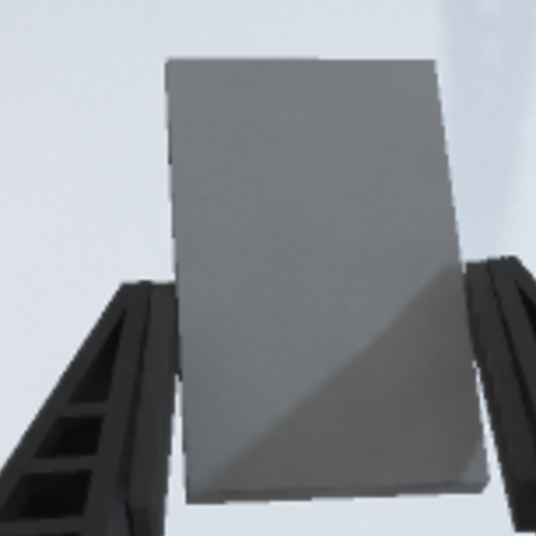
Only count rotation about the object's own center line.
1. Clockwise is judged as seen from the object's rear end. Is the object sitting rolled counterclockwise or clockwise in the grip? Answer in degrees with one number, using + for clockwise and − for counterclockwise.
9
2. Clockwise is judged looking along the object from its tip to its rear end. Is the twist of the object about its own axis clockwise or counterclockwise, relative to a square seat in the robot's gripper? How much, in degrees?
Counterclockwise, 9°
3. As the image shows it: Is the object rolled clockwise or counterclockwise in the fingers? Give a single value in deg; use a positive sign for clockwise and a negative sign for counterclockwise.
9
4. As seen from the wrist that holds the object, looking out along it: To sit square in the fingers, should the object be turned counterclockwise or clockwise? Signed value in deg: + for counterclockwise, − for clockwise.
9
